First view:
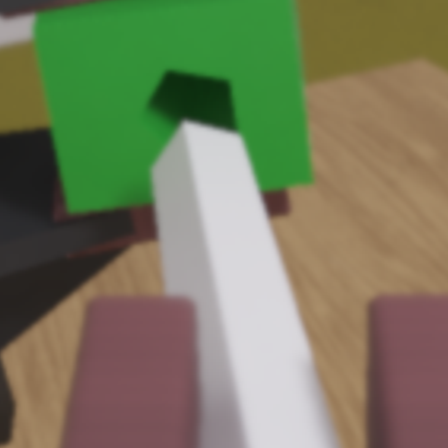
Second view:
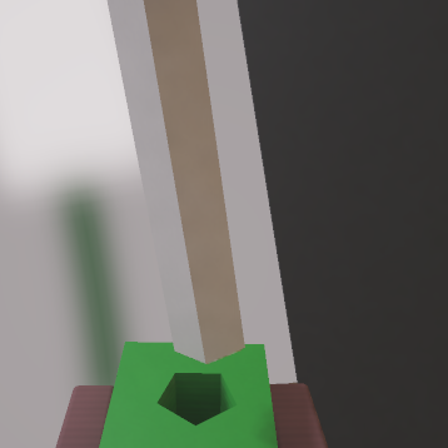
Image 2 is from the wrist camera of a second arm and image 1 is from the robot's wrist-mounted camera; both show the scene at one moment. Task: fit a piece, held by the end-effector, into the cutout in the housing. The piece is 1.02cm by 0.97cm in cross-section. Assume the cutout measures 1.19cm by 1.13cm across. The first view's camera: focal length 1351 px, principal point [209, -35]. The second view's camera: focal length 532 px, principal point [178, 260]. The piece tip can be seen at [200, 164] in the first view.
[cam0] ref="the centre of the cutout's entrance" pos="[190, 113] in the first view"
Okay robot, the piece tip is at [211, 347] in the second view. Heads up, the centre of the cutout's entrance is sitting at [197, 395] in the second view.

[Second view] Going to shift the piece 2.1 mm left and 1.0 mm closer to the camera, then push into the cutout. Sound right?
Not yet. Swing the piece's tail end 8° right and 8° closer to the camera, pivoting on its tip. Roll it 7° counterclockwise, as seen from its tail end. Then make that move, and slide it straight in.
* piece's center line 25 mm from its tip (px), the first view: [220, 257]
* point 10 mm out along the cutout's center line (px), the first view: [187, 156]
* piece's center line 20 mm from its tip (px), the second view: [189, 215]
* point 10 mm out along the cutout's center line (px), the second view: [196, 341]
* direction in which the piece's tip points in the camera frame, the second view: [0.16, 0.93, 0.34]
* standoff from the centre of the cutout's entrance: 8.3 mm
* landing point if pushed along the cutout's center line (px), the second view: [211, 390]
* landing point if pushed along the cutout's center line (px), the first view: [202, 128]
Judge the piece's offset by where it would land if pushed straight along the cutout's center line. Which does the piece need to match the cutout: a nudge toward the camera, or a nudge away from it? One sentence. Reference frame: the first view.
It needs a nudge toward the camera.
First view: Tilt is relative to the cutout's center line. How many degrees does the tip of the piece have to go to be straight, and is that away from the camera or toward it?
10°, toward the camera
